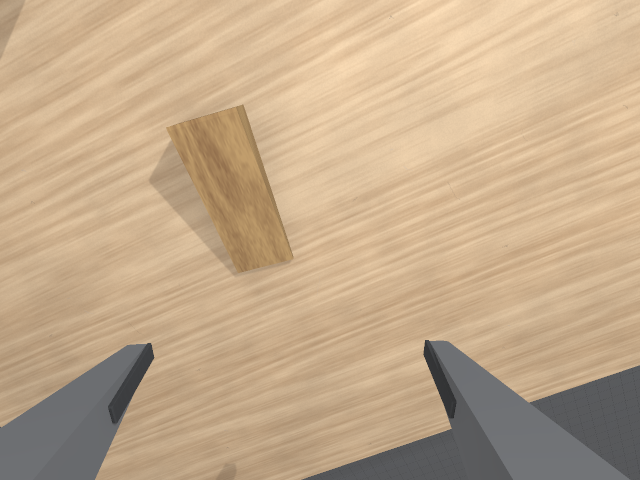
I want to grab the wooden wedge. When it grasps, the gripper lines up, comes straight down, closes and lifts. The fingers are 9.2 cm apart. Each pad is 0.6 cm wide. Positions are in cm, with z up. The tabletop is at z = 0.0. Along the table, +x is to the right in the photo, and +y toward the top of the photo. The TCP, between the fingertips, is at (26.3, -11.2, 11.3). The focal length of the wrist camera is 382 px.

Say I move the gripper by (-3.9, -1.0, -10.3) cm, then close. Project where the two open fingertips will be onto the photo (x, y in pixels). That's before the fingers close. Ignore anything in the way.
(156, 251) and (311, 250)

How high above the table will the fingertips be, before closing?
1.0 cm

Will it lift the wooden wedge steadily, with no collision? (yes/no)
no

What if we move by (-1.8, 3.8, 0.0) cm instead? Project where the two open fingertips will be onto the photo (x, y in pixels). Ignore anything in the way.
(69, 246) and (377, 244)

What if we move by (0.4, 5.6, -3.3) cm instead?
(174, 164) and (427, 163)

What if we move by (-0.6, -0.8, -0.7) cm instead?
(146, 356) and (398, 353)

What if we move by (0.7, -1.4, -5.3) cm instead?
(216, 300) and (406, 298)
